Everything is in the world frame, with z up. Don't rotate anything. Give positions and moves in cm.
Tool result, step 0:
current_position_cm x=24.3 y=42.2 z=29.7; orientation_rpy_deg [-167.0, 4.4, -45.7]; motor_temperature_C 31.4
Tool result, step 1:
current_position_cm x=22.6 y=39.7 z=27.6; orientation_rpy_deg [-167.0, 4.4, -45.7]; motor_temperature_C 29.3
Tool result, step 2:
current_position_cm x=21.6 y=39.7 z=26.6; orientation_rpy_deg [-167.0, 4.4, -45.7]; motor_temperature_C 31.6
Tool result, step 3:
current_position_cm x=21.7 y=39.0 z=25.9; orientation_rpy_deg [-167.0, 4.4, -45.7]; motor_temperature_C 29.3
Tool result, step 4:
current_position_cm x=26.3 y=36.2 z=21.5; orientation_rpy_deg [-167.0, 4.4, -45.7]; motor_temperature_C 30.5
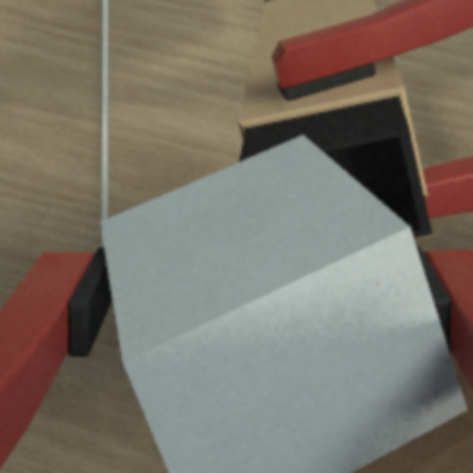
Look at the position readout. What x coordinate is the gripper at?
26.3
